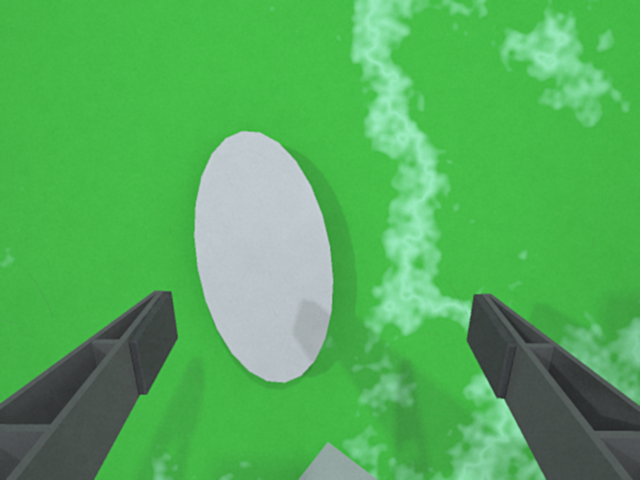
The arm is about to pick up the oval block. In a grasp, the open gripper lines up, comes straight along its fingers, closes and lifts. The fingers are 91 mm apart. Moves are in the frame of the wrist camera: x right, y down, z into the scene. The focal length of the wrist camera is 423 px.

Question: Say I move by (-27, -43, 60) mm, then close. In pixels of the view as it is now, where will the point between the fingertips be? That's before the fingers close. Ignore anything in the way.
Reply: (261, 197)

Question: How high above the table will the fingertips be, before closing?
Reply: 15 mm

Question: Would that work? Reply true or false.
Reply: true

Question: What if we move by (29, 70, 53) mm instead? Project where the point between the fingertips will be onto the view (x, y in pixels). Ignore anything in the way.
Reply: (387, 455)

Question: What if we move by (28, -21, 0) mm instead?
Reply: (413, 247)
